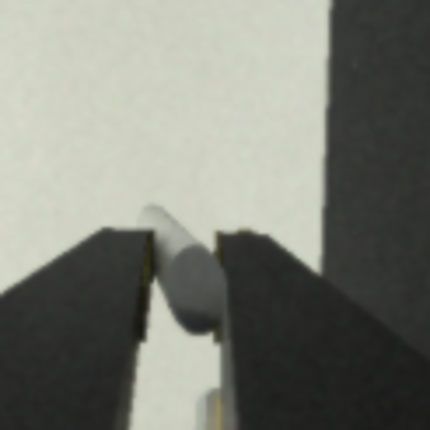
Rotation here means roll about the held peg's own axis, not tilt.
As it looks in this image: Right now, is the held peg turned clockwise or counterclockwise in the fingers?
Counterclockwise
